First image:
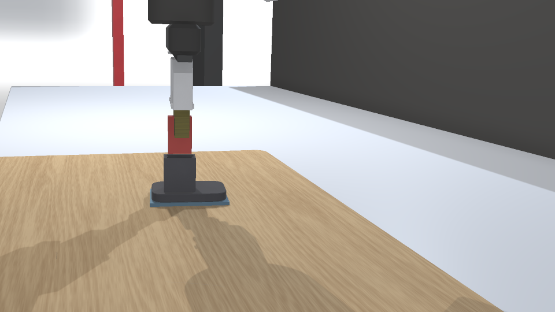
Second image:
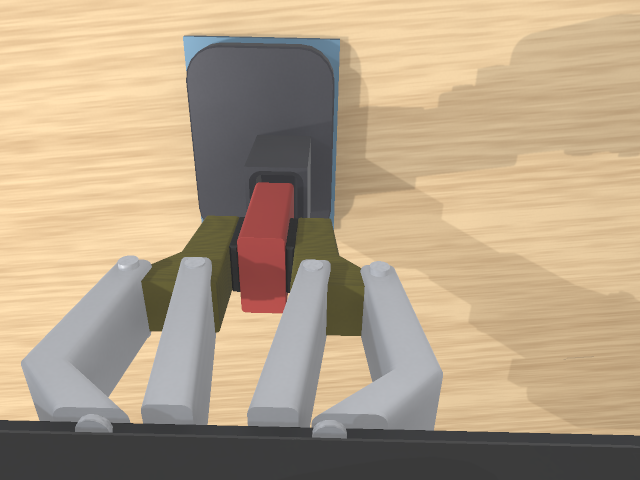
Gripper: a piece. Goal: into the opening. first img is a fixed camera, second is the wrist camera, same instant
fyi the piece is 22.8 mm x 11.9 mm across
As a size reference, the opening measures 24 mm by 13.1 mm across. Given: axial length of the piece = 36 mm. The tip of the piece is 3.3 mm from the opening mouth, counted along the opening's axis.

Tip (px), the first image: (179, 152)
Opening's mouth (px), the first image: (179, 156)
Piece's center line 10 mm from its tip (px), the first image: (179, 142)
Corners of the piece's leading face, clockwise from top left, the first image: (167, 151), (191, 151), (191, 154), (168, 154)
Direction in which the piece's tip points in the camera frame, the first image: [-0.03, 0.98, 0.20]
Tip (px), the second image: (275, 216)
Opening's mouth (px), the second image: (276, 212)
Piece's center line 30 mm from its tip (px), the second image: (265, 264)
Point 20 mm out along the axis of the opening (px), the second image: (270, 241)
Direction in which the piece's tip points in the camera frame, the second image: [0.01, -0.48, 0.88]
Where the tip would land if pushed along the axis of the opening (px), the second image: (276, 211)
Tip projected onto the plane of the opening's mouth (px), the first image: (179, 156)
